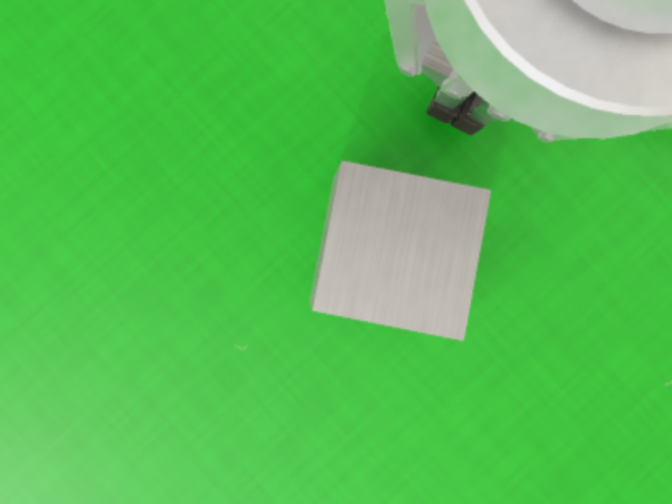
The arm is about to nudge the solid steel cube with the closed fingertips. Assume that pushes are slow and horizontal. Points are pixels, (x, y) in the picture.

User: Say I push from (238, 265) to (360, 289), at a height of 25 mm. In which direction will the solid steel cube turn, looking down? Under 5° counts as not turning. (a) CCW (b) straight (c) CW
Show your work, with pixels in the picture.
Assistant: In the picture, it goes mostly right.
The center of mass is at (392, 250).
The push's line passes below the center of mass.
Pushing right, below the center of mass, turns it counterclockwise.
Answer: a
